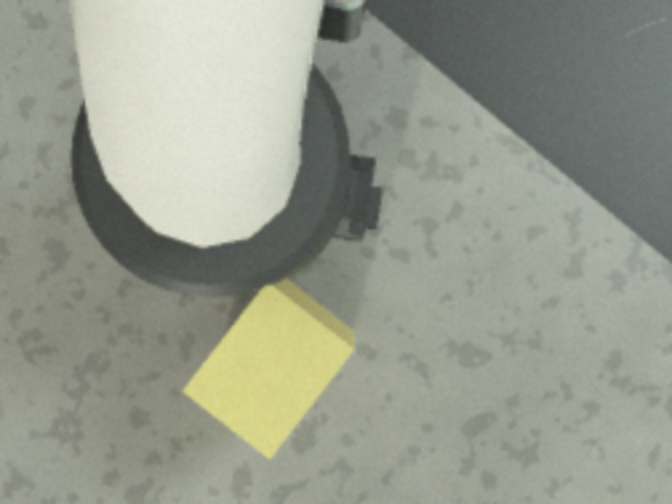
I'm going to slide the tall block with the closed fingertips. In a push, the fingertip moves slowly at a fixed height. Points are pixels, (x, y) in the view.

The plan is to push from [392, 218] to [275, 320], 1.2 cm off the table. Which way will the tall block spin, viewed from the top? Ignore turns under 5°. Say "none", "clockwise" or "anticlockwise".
anticlockwise
